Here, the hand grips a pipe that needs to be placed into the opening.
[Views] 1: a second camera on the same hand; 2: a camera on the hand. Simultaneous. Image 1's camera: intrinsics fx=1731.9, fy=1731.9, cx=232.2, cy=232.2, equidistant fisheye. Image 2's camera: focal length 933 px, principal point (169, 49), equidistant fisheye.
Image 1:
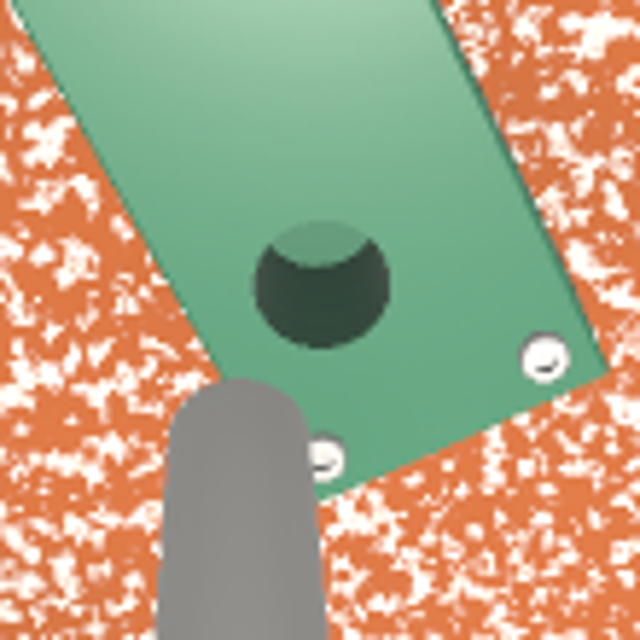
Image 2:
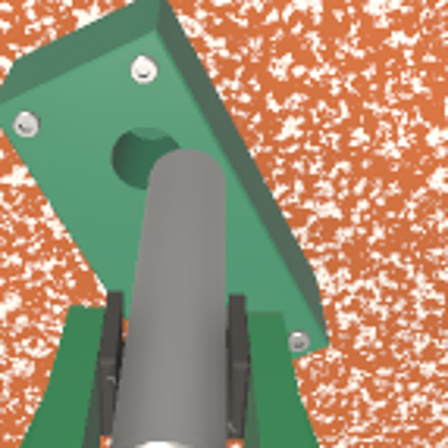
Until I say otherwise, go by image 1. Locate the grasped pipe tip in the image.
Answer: (239, 443)

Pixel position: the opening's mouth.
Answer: (322, 285)

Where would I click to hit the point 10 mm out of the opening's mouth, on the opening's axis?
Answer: (324, 325)

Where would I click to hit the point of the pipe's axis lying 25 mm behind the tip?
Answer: (240, 591)

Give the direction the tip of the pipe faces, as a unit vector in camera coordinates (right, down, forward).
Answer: [0.00, -0.35, 0.94]

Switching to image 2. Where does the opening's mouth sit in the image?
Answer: (146, 158)

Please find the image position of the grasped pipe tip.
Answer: (187, 182)

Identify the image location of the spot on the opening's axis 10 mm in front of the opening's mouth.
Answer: (144, 183)

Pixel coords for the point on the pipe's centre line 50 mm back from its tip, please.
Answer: (174, 370)

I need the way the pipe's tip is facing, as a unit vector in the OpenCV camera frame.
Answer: [0.05, -0.34, 0.94]

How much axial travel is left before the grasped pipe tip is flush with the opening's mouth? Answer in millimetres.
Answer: 21.7 mm

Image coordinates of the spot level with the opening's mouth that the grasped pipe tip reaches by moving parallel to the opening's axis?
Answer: (187, 128)

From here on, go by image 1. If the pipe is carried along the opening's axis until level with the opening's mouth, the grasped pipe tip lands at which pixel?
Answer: (243, 345)

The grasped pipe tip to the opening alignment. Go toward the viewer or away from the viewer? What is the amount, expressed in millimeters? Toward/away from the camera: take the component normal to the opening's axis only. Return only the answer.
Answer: Toward, 6.5 mm

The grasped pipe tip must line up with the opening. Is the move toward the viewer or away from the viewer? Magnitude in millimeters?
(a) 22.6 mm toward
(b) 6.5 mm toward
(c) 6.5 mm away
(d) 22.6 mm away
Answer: b

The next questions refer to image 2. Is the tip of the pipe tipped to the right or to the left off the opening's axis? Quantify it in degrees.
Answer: Right, 1.4 deg

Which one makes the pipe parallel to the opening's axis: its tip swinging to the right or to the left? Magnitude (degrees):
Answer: Left, 1.4 deg
